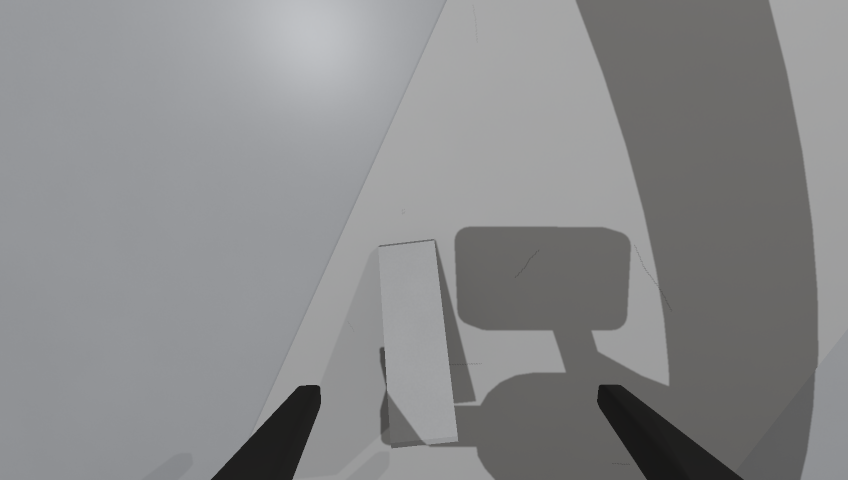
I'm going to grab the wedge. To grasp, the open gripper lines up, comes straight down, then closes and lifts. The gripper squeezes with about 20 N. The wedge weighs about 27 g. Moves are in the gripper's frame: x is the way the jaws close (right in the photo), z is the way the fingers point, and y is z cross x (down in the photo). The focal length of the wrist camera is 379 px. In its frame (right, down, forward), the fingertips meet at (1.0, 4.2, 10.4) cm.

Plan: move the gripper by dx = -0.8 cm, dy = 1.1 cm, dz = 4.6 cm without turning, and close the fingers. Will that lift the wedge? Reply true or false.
true

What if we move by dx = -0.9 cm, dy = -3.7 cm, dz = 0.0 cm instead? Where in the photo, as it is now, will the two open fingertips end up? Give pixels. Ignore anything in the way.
(277, 266) and (577, 266)

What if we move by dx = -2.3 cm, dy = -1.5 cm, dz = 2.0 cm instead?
(260, 314) and (500, 314)

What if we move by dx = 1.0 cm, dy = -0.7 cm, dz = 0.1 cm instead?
(356, 369) and (635, 369)

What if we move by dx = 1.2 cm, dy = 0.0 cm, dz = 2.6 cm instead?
(376, 347) and (598, 347)
